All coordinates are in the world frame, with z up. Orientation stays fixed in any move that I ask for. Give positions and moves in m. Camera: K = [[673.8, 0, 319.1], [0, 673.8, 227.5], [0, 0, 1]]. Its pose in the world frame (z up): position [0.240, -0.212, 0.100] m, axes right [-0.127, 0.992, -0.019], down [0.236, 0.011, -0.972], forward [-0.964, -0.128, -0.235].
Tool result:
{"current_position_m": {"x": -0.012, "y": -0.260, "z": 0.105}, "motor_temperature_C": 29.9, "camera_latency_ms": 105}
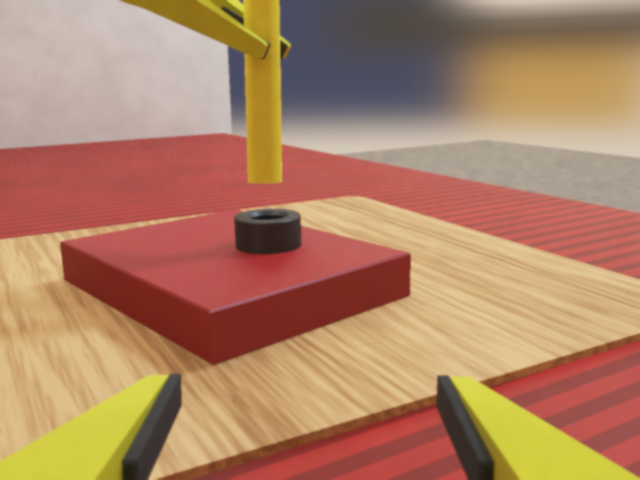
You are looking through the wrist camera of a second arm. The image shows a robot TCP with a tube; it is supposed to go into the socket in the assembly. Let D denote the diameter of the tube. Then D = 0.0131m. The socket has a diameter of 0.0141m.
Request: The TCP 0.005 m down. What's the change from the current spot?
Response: {"x": 0.000, "y": 0.000, "z": -0.005}
